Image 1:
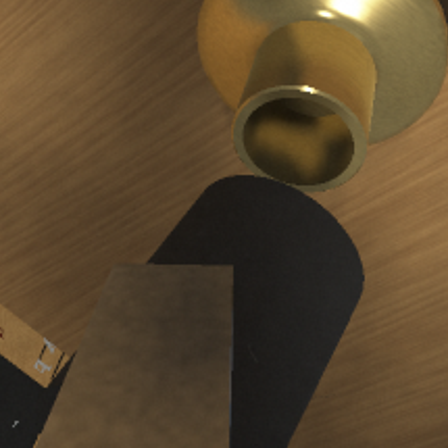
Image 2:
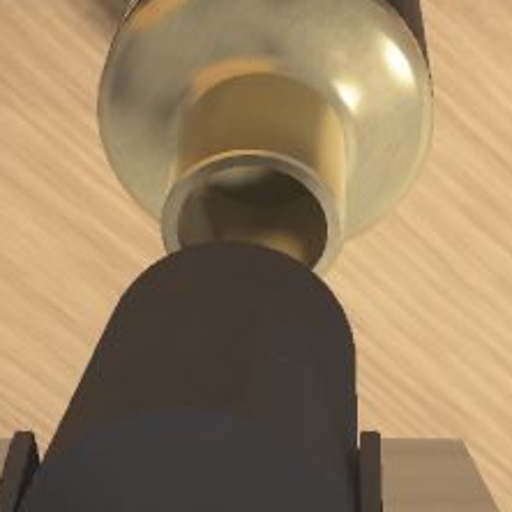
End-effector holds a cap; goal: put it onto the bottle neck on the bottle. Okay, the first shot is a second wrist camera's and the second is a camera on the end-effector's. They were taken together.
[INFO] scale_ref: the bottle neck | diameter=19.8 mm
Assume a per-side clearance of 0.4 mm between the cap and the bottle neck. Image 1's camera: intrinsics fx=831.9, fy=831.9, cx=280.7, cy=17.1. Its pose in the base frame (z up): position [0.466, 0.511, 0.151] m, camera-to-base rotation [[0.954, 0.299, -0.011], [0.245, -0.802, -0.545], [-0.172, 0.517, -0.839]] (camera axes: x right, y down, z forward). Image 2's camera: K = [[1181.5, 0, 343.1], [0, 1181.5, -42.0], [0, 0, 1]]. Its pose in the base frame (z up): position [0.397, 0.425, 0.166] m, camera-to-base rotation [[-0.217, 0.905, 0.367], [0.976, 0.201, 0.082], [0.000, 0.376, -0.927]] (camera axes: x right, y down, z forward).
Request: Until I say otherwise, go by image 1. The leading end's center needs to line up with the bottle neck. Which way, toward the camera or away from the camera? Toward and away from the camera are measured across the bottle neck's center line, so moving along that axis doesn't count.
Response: toward
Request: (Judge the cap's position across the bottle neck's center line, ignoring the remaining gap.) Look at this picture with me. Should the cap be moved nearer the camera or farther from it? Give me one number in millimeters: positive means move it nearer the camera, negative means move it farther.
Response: +0.6 mm
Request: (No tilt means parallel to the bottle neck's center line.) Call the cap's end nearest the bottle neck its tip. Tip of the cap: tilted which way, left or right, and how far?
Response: 16° to the right
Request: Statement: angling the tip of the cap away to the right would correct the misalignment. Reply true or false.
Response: false
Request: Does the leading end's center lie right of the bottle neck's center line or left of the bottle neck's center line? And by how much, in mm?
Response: right, 0.6 mm
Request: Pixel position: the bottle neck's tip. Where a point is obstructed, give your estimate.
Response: (297, 143)
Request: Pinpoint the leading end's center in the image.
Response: (277, 249)
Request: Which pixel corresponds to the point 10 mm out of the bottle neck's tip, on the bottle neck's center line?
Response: (286, 191)
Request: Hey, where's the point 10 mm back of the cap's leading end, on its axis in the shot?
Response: (239, 308)
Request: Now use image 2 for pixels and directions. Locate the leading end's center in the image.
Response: (229, 361)
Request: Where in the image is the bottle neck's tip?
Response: (252, 231)
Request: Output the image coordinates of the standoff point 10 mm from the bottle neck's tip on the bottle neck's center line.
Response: (245, 290)
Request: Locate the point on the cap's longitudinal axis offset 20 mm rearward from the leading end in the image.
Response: (203, 482)
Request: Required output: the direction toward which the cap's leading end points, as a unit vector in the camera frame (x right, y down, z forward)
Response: [0.00, -0.11, 0.99]
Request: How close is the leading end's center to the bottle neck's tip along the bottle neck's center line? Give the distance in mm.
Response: 19.6 mm
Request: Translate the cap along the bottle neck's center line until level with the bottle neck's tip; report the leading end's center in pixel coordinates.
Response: (246, 235)
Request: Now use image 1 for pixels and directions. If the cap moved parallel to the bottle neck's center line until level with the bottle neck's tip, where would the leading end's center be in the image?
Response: (300, 147)
